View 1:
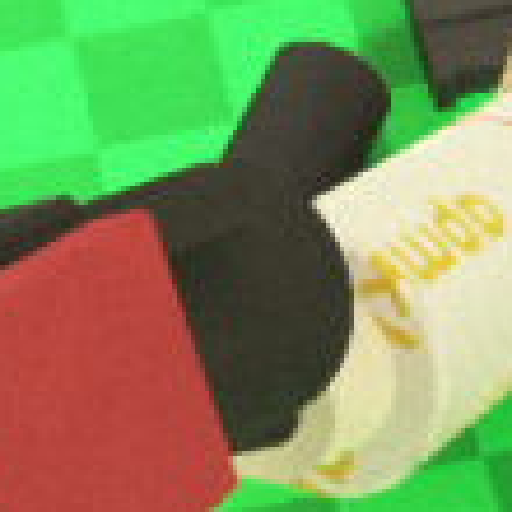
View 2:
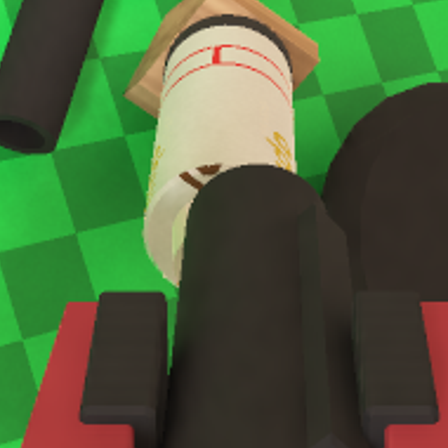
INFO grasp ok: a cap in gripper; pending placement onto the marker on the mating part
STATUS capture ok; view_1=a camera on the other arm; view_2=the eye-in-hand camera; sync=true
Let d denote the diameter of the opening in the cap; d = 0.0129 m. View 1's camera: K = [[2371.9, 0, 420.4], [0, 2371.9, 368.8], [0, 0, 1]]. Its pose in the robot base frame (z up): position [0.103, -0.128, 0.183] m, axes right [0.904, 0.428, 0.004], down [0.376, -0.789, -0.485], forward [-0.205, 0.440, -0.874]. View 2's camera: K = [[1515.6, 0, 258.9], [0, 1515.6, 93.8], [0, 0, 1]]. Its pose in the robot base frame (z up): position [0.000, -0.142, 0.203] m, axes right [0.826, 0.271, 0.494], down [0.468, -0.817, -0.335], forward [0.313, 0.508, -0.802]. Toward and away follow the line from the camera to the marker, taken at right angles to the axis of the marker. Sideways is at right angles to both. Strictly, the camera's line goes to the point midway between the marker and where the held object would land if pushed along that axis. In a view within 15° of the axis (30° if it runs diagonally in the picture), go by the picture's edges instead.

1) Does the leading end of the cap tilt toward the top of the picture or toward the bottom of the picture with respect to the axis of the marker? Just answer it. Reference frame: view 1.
Down

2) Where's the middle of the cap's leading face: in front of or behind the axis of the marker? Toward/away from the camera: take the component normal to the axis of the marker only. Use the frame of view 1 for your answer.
In front

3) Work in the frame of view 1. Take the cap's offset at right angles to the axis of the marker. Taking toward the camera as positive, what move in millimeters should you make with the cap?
-7.2 mm
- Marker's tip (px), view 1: (221, 430)
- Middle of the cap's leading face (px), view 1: (237, 291)
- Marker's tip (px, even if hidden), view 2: (217, 289)
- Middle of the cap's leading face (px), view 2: (257, 227)
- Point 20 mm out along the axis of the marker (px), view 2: (213, 391)
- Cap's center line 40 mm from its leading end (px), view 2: (255, 427)
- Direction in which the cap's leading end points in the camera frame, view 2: [0.00, -0.37, 0.93]
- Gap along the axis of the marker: 0.6 mm
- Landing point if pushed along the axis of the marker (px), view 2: (257, 225)
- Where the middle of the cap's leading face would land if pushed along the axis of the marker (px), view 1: (242, 288)

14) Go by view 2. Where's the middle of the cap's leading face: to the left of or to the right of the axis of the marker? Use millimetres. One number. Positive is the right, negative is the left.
+4.4
